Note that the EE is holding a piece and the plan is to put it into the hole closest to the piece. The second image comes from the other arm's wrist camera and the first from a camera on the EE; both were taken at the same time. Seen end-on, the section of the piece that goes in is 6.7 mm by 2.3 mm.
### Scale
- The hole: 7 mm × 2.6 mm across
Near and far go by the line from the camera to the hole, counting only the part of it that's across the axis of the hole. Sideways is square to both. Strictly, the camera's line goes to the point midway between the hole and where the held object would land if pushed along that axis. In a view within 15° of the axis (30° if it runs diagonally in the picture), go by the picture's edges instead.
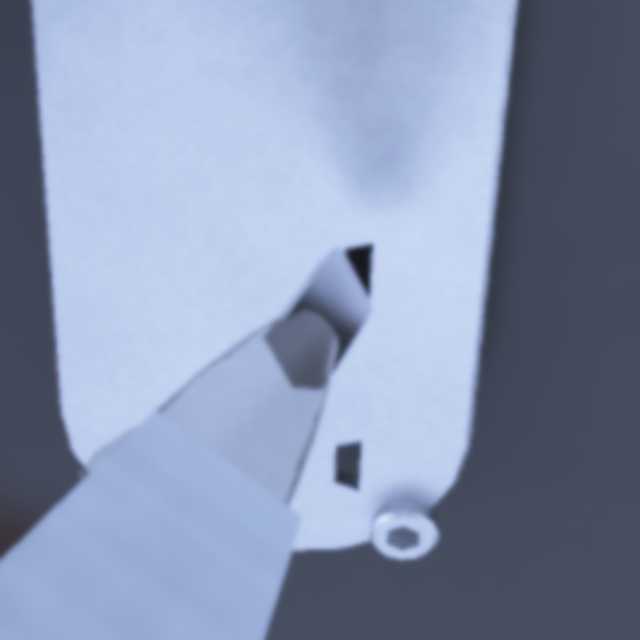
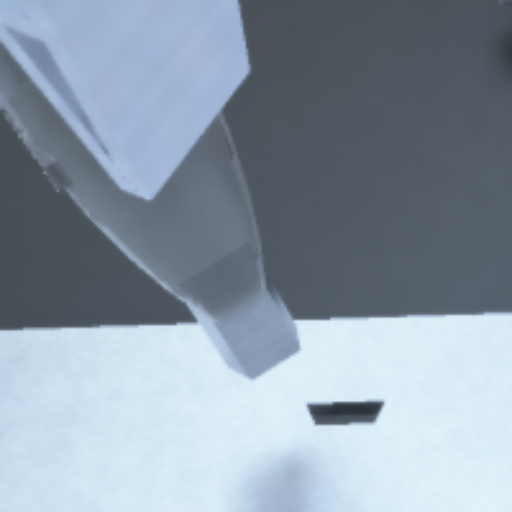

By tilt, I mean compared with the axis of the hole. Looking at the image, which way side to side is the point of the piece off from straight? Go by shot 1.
Right

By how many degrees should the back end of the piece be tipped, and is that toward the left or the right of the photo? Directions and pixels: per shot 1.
10°, toward the right.

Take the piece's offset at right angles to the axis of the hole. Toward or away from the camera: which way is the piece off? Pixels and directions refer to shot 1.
Toward the camera

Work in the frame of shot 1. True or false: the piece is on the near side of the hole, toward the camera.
True

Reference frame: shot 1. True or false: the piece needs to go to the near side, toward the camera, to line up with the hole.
False

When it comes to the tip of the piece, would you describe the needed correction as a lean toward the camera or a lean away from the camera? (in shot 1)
Toward

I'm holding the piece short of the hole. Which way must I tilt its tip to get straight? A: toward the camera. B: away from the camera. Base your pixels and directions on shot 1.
A

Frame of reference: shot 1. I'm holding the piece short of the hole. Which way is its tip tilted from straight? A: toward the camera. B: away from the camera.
B

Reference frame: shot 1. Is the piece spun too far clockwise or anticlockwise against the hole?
anticlockwise

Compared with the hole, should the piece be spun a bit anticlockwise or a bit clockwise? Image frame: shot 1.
clockwise

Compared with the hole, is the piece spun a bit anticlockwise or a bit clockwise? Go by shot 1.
anticlockwise
